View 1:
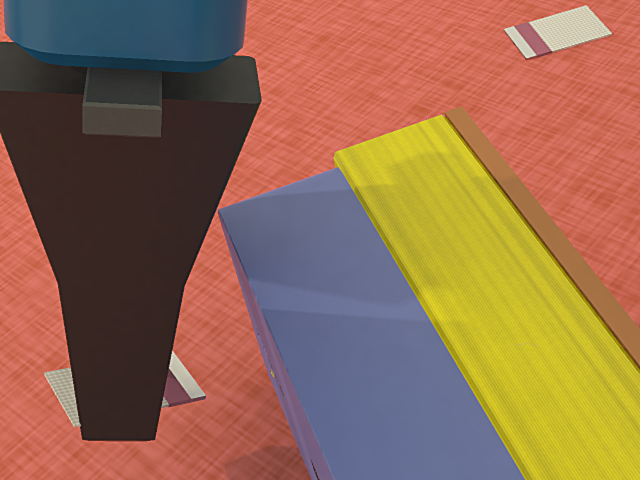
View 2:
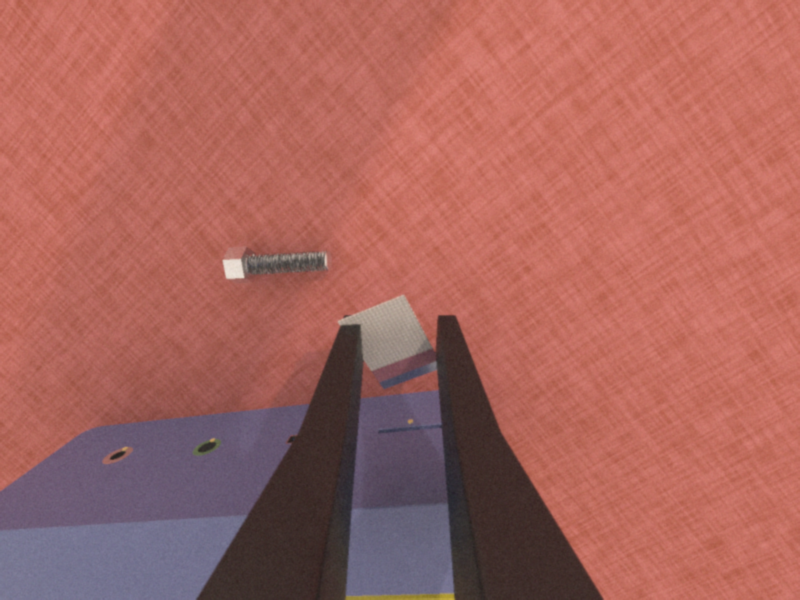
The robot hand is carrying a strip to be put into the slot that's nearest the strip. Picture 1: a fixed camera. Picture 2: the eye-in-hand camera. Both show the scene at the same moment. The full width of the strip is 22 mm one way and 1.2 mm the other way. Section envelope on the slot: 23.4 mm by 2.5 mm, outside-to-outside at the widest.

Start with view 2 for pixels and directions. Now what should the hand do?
Tilt the strip's tail end 15 degrees to the right and 21 degrees further from the camera, pivoting on its leading end. Roll it 7 degrees clockwise, as seen from its tail end. Shift the strip 5 mm to the left and 3 mm further from the camera. Then push it straight in.
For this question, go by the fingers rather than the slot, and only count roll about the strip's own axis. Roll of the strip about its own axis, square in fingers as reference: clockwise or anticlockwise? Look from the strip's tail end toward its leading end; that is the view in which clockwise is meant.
anticlockwise
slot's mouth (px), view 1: (270,362)
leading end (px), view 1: (187,372)
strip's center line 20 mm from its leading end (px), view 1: (113,387)
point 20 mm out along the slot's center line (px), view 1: (196,390)
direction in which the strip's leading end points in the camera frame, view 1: [0.85, -0.12, 0.51]
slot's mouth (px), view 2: (409,428)
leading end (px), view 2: (412,377)
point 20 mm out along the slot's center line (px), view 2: (398,378)
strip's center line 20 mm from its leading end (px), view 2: (389,339)
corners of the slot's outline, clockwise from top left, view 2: (378,429), (441,423), (441,427), (377,433)
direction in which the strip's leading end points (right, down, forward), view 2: [0.39, 0.71, 0.59]
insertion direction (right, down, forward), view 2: [0.19, 0.94, 0.27]
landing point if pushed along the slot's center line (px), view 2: (423,429)
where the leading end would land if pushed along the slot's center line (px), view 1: (262,344)
